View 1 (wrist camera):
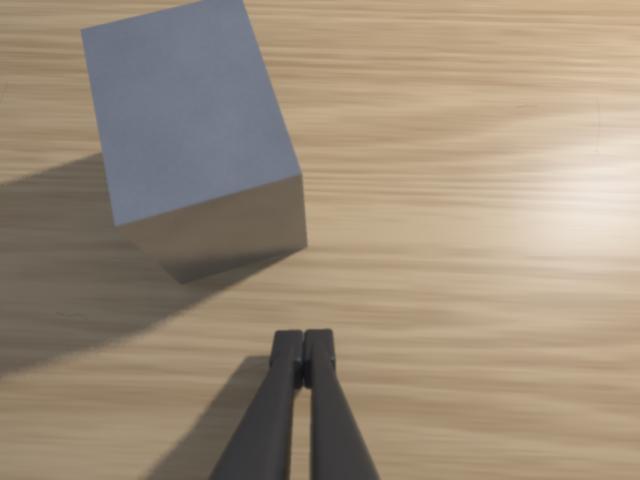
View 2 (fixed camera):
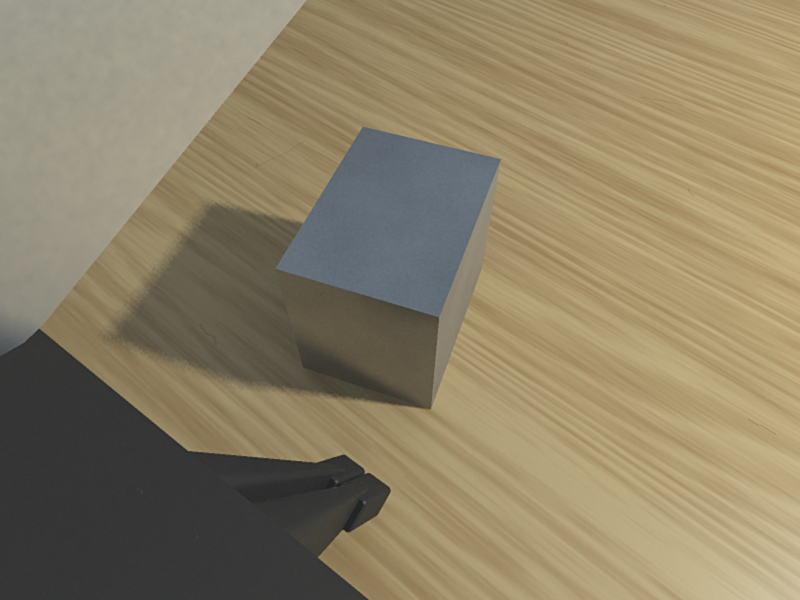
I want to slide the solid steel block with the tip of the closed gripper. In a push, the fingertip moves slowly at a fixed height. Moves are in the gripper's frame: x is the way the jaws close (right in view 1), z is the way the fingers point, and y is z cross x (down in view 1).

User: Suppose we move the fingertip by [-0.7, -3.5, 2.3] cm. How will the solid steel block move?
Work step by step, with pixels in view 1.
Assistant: The push goes from [304, 343] to [282, 217].
In view 1, it goes mostly up.
The center of mass is at [207, 151]. Projected to the push's height, it's at [220, 179].
The push's line passes right of the center of mass.
Pushing up, right of the center of mass, turns it counterclockwise.
Answer: It slides, and turns counterclockwise by about 10° (seen from above).
